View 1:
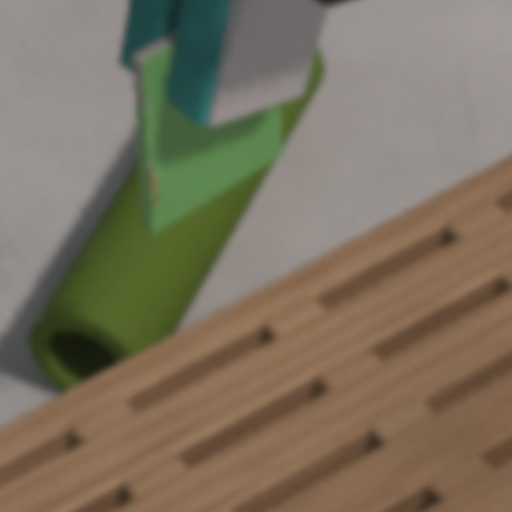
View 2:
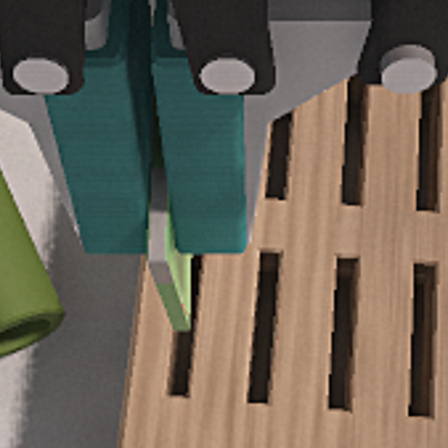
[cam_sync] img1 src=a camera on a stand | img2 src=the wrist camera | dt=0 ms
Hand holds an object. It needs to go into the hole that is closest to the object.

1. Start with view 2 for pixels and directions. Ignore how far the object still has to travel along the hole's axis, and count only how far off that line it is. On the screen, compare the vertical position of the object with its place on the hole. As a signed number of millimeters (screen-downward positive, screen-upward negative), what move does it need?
+1.6 mm

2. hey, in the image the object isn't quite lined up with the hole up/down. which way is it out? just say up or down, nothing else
up

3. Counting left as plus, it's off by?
-2.4 mm

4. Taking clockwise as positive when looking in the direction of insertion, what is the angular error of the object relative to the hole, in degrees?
-4.8°

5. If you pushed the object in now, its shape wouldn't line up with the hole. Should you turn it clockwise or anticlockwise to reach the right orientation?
Turn it clockwise.
